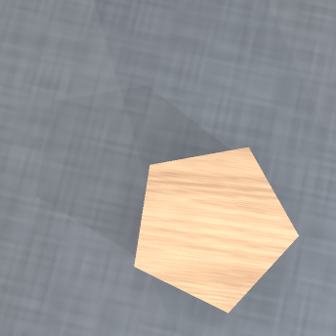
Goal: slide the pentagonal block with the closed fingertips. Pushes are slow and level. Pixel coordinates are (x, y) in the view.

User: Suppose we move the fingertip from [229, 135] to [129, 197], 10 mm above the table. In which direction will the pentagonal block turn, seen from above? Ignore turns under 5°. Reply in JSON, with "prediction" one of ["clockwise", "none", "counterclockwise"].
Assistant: {"prediction": "counterclockwise"}
